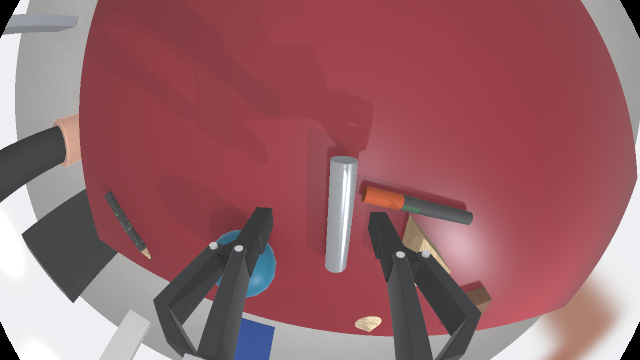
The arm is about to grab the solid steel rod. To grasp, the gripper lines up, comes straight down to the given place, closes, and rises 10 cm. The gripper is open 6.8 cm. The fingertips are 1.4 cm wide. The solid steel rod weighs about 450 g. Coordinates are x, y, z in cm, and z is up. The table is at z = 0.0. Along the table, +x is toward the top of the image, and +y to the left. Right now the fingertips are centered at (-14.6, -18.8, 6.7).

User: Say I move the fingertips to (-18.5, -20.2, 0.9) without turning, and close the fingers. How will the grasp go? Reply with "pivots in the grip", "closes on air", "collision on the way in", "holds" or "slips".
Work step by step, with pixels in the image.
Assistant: Open fingertips: (303, 219) and (369, 221)
Their height above the table: 0.9 cm
Way in: clear.
The fingers overlap it by 1.5 cm from their tips.
Width at the pads: 2.4 cm
Once gripped, the pads press on it head-on.
Weight: about 450 g
Center of mass: (339, 220), 0.3 cm horizontally from the middle of where it's gripped
The pads can hold that.
Answer: holds
